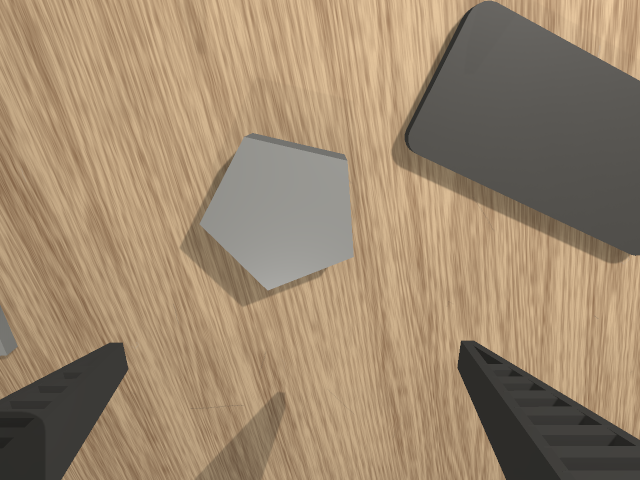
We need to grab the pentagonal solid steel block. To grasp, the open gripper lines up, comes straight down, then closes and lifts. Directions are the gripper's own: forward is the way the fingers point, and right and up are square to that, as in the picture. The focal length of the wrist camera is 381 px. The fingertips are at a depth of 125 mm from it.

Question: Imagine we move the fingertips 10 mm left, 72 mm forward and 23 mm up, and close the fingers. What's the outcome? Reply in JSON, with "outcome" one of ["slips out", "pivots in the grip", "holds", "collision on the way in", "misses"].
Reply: {"outcome": "holds"}
